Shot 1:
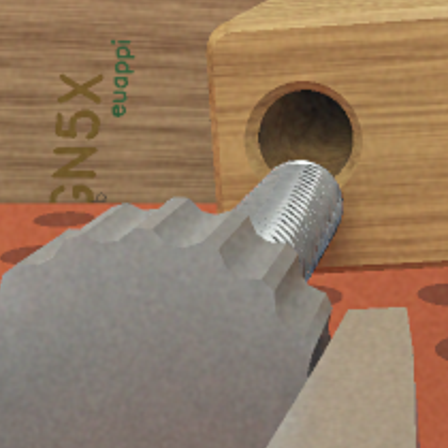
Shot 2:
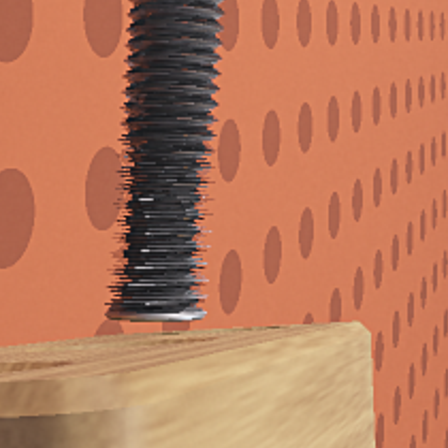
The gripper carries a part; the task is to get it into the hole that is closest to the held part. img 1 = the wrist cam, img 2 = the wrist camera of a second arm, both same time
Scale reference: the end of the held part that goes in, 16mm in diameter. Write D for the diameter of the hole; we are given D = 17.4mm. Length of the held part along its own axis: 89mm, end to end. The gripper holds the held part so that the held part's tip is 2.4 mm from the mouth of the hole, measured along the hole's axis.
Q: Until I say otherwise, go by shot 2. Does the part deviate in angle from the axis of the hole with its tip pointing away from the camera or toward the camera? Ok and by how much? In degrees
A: 4.2 degrees away
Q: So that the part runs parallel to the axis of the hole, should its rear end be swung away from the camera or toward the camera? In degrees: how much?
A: 4.2 degrees away
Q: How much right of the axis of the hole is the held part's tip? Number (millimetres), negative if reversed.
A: -9.9
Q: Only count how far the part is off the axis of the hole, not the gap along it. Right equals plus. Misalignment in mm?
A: -9.9 mm
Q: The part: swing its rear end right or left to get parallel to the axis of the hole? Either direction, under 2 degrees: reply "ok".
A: Left
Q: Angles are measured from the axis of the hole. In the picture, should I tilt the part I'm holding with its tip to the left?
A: No
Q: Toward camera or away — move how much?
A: 3.5 mm toward the camera.
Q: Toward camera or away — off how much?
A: 3.5 mm away from the camera.
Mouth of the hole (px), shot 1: [303, 141]
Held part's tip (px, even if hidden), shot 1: [300, 204]
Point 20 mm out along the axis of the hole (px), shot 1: [274, 175]
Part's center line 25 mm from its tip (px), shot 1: [270, 245]
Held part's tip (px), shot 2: [155, 318]
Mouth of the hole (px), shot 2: [220, 330]
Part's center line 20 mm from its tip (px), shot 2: [164, 189]
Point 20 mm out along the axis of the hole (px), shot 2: [219, 200]
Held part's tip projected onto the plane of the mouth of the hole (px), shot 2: [155, 334]
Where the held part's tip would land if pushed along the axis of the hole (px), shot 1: [303, 200]
